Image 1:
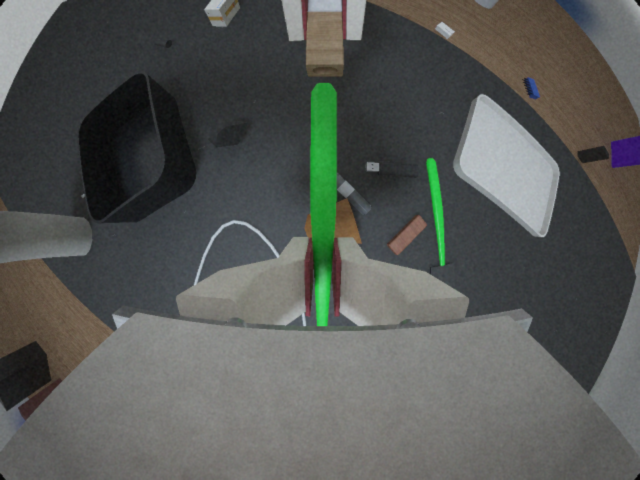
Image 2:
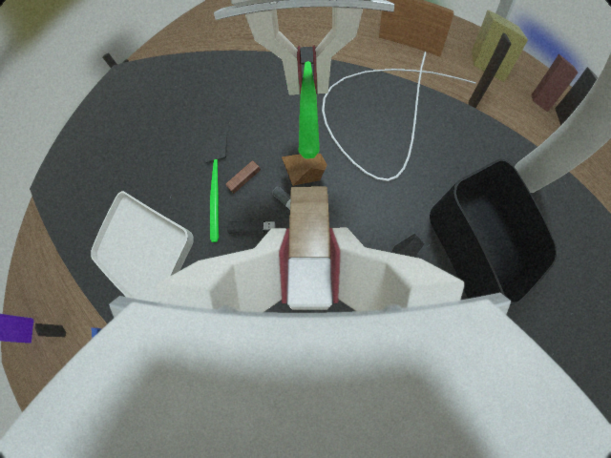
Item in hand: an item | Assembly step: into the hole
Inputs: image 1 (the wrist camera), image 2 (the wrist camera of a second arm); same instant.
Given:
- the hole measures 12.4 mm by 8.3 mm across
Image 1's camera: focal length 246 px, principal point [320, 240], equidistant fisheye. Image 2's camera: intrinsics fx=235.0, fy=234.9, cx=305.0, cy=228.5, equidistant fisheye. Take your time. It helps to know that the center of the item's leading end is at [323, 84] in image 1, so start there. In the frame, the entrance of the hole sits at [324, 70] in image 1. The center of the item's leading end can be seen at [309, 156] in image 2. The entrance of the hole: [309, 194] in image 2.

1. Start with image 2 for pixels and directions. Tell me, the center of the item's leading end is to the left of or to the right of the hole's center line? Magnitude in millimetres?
right, 0.1 mm

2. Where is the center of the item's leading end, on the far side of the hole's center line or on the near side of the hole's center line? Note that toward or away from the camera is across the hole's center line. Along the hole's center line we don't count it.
near side

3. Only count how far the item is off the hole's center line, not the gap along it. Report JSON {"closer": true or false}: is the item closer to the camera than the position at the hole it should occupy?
{"closer": true}

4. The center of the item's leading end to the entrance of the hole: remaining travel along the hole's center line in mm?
14.5 mm

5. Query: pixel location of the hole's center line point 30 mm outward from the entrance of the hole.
[308, 152]

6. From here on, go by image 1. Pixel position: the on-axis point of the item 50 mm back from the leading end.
[323, 196]

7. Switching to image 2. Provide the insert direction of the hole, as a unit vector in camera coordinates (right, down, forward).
[0.00, 0.91, -0.42]

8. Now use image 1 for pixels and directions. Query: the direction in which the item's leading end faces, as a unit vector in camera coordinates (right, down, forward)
[0.01, -0.98, -0.21]

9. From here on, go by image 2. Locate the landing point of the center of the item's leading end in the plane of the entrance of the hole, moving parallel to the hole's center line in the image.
[309, 178]

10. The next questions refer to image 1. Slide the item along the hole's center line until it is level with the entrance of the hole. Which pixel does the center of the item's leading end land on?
[324, 57]

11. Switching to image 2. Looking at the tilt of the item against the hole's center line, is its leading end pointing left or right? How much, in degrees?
0 deg

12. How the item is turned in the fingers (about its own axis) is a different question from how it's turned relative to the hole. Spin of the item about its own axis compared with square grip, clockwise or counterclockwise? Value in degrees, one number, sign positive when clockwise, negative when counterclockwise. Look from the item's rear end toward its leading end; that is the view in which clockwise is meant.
0

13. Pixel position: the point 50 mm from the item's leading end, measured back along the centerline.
[308, 101]

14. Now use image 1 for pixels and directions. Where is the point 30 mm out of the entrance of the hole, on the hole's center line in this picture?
[324, 125]
